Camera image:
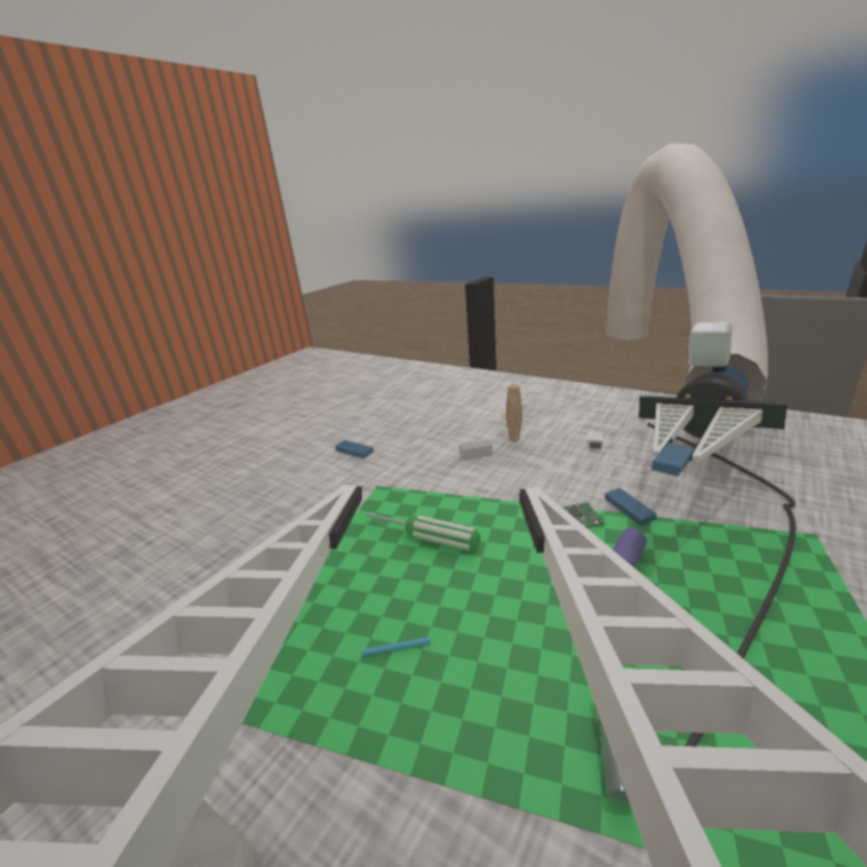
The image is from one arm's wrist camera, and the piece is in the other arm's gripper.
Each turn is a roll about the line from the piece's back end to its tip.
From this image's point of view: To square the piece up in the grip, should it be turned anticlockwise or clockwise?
Anticlockwise
